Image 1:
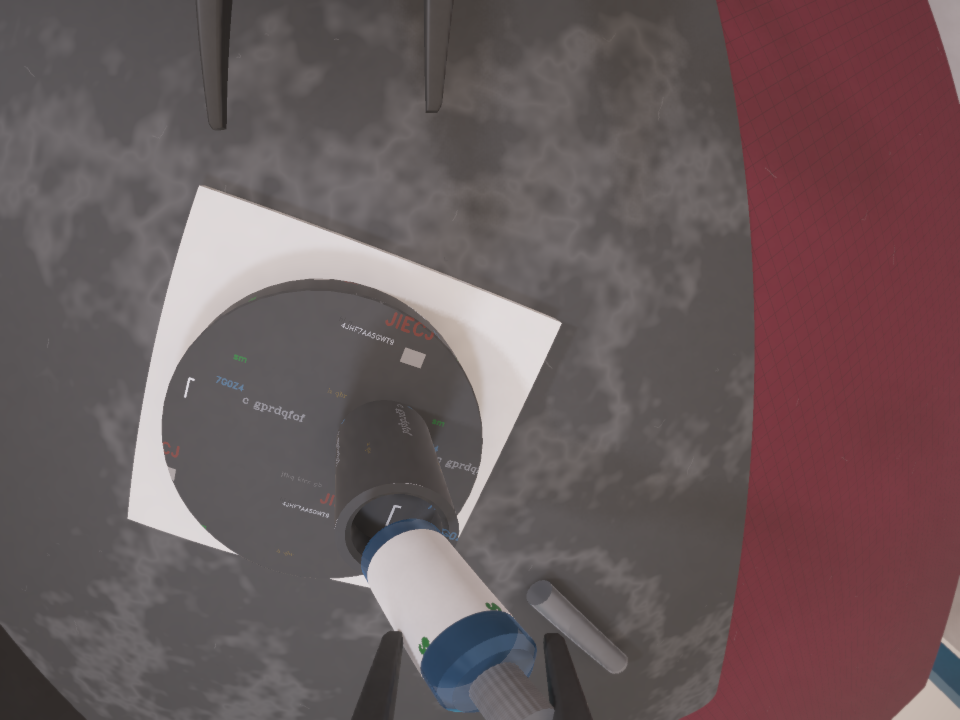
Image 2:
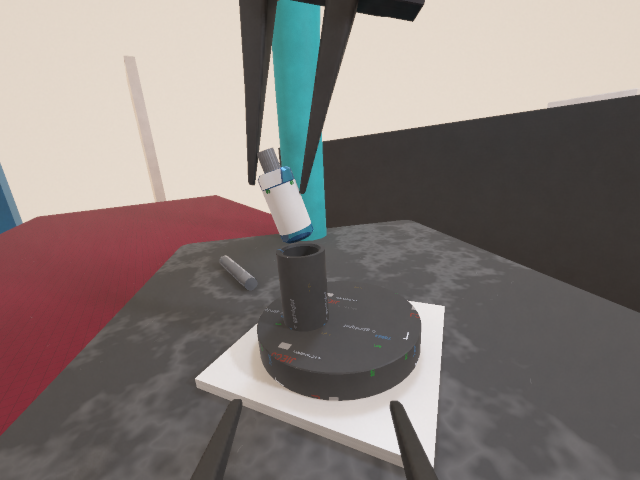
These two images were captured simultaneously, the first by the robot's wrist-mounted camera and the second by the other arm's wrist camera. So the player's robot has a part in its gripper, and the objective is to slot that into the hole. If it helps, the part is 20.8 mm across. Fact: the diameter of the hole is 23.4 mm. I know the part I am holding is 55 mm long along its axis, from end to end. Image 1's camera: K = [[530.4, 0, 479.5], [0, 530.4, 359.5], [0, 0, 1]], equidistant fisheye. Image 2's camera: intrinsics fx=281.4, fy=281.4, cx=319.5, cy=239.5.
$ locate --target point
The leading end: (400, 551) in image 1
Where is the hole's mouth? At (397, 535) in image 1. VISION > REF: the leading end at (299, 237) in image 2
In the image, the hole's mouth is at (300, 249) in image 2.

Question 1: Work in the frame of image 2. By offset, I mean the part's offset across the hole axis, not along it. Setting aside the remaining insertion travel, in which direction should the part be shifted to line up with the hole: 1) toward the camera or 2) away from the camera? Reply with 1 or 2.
2
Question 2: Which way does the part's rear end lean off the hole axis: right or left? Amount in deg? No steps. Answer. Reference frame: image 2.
Left, 16°
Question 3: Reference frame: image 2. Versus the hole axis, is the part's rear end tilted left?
Yes
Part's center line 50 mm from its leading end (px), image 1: (513, 707)
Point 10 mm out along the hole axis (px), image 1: (401, 561)
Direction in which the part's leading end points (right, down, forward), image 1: [-0.49, -0.28, 0.83]
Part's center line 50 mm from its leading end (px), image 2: (268, 159)
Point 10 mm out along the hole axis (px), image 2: (299, 234)
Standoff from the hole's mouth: 8.5 mm
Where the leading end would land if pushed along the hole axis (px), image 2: (300, 250)
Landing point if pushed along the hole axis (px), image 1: (396, 529)
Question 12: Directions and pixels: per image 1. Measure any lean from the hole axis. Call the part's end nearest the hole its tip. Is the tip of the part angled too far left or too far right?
Too far left
